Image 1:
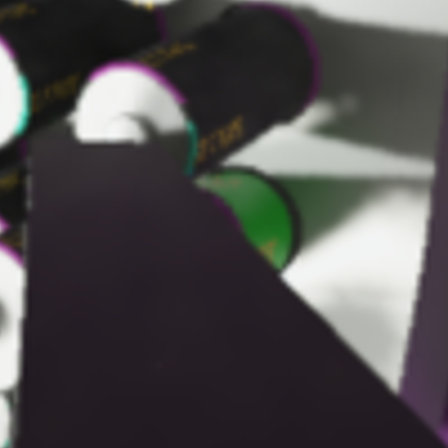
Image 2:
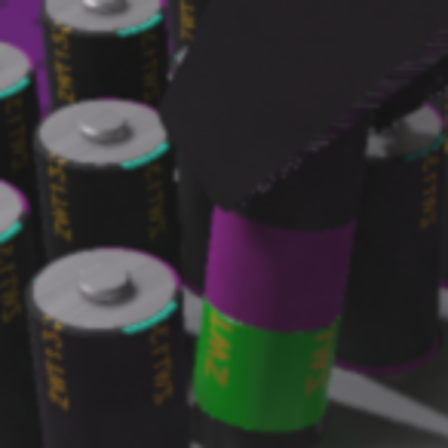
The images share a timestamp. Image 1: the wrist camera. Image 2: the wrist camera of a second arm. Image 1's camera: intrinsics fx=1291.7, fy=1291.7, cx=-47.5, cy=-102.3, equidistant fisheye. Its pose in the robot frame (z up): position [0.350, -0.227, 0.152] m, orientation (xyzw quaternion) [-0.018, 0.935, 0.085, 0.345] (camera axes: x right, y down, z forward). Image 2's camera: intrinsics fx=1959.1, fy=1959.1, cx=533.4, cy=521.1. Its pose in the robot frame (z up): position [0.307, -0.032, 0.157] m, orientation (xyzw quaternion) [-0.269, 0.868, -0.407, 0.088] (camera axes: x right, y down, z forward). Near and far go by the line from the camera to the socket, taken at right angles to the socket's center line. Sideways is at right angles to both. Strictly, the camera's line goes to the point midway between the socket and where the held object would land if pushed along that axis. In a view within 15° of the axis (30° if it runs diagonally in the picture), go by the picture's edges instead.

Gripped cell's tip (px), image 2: [259, 400]
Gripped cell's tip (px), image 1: [237, 231]
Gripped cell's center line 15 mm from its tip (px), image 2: [277, 274]
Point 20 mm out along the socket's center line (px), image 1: [158, 287]
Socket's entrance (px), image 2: [258, 418]
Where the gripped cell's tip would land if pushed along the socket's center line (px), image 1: [247, 224]
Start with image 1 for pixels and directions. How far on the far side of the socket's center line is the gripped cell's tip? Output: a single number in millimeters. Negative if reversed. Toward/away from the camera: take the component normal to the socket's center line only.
-0.1
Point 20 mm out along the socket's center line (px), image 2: [253, 263]
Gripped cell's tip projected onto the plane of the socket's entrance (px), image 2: [259, 418]
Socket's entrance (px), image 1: [245, 224]
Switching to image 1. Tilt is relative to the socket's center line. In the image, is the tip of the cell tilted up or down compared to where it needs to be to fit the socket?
down
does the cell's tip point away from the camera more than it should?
yes
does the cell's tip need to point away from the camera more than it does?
no
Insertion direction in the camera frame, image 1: [0.65, -0.15, 0.75]
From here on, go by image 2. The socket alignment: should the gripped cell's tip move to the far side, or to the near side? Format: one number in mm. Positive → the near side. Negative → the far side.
-0.1
